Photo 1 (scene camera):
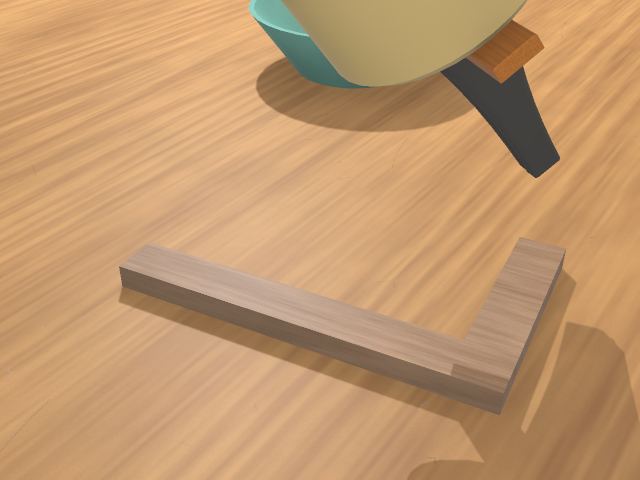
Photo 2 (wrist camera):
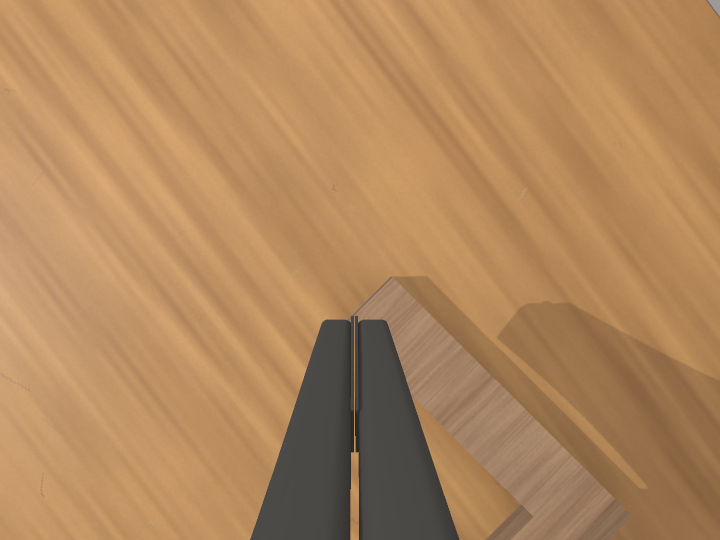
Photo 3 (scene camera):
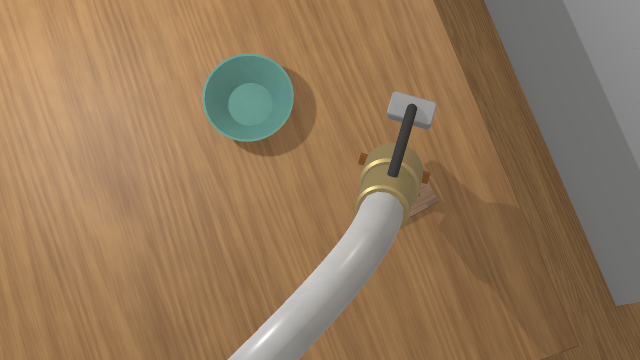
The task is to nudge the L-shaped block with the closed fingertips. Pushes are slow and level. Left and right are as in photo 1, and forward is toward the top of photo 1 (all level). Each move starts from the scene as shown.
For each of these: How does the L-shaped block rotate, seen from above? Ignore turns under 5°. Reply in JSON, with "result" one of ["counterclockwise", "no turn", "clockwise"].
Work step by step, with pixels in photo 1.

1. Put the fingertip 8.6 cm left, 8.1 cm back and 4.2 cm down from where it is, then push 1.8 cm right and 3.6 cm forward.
Center of mass: (374, 312)
Path: (326, 381) to (374, 314)
The line of the push goes through the center of mass.
That leaves almost no lever to turn it.
Answer: {"result": "no turn"}

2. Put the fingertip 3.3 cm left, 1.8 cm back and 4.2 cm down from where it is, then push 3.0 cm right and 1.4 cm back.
Center of mass: (374, 312)
Path: (453, 273) to (535, 294)
Looking along the push, its line passes 3.7 cm left of the center of mass.
Pushing on the left turns it clockwise.
Answer: {"result": "clockwise"}
